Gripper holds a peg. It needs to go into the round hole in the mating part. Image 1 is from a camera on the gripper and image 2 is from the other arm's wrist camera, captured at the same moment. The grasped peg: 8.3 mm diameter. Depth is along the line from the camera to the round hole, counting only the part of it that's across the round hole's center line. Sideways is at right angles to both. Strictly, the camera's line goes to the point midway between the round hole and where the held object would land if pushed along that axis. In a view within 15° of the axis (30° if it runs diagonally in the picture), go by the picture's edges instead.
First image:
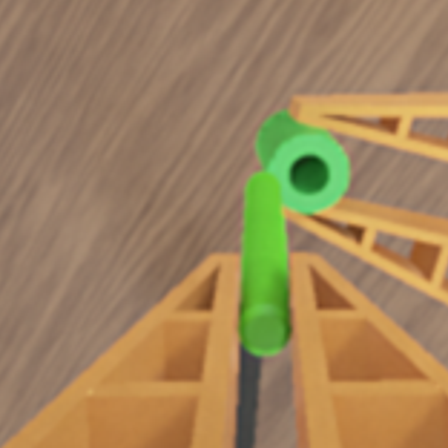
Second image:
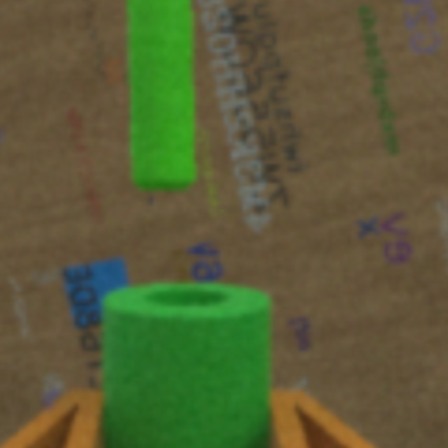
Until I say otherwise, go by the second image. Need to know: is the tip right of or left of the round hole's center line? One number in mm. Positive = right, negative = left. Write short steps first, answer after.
Tip at (164, 190), round hole at (186, 297)
Gap along the axis ≈ 11.9 mm
Pushed straight in, it lands at (164, 279)
Its miss has a component of 22.3 px left
Scale that way ≈ 7.88 px/mm
Offset = 22.3 / 7.88 = 2.8 mm
=> -2.8

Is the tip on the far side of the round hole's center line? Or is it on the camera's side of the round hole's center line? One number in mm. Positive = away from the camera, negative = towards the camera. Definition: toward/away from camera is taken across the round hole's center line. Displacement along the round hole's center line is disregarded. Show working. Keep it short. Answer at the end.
The second image: tip at (164, 190), round hole at (186, 297)
The first image: tip at (263, 187), round hole at (309, 174)
Let g be the gap along the axis, d the offset away from the second image's camera, and s the offset to the right in the second image
s ≈ -2.8 mm
In the second image it looks 14.0 mm out along the axis: 0.98 g + 0.19 d = 14.0
In the first image it looks -2.8 mm out along the axis: 0.31 g - 0.67 d - 0.68 s = -2.8
Solving: g = 11.9 mm, d = 12.5 mm
=> +12.5

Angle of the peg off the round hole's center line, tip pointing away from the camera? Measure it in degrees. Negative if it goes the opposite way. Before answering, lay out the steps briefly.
If it were straight, the peg would be seen about 84° from end-on
It's seen about 90° from end-on
Its tail end leans 90 - 84 = 6° away from the camera, so its tip points towards the camera
=> -6

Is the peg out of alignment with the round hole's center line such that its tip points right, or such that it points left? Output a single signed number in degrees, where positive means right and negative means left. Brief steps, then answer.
Tip at (164, 190)
20 mm back along its center line: (160, 36)
If it were straight, that would be at (163, 35)
The difference has a component of 3.7 px left
At about 7.72 px/mm, that's 3.7 / 7.72 = 0.5 mm
Its tail end leans asin(0.5 / 20) = 1° that way, so its tip points right
=> +1
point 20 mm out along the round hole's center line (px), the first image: (322, 198)
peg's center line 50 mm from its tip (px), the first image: (264, 264)
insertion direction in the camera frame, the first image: [-0.09, -0.19, 0.98]
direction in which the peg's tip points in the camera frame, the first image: [0.01, -0.19, 0.98]
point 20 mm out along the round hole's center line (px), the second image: (186, 132)
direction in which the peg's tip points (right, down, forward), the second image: [0.02, 1.00, 0.03]
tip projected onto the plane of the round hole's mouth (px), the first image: (258, 173)

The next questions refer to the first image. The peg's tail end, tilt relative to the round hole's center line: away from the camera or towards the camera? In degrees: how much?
towards, 3 deg

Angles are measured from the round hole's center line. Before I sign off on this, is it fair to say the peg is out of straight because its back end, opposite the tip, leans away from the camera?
No
